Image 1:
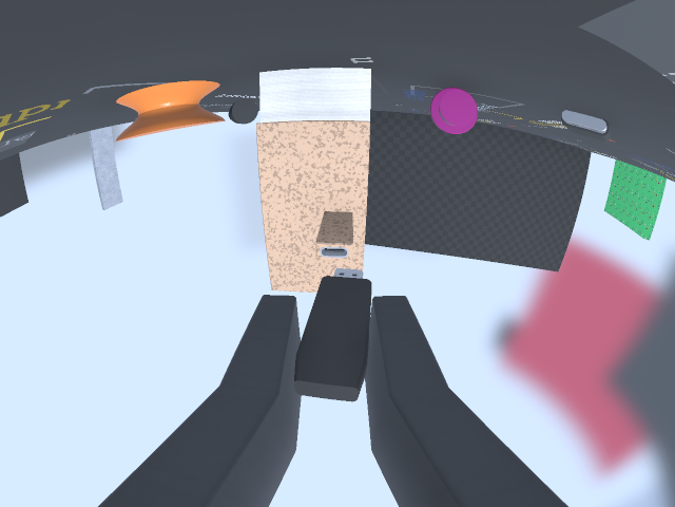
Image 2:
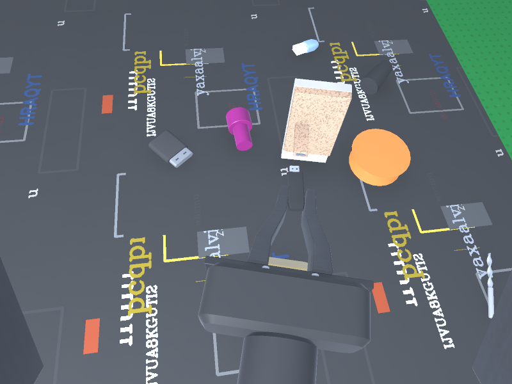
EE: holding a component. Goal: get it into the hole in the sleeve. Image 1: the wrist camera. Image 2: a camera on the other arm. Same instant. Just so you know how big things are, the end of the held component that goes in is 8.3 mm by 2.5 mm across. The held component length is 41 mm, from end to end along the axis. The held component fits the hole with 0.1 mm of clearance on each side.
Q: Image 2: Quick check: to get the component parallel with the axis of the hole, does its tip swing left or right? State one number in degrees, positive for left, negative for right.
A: -5
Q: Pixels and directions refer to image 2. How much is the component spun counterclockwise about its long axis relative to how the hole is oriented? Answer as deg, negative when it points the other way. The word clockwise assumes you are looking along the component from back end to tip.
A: 0
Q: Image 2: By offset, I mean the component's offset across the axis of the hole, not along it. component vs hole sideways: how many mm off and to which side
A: 5.1 mm, left
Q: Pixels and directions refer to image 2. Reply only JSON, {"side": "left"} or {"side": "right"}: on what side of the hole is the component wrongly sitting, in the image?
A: {"side": "left"}
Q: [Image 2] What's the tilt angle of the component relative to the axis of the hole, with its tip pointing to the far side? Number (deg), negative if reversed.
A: -1
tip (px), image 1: (349, 272)
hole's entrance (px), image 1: (334, 252)
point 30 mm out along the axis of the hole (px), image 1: (326, 311)
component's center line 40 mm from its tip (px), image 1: (326, 388)
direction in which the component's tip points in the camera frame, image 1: [0.13, -0.46, 0.88]
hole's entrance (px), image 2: (300, 154)
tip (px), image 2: (294, 166)
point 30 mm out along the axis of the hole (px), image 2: (299, 184)
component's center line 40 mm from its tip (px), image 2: (296, 209)
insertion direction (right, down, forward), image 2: [0.08, -0.87, 0.49]
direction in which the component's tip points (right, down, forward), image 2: [0.00, -0.88, 0.47]
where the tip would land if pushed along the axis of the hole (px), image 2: (294, 154)
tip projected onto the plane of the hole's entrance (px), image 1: (349, 252)
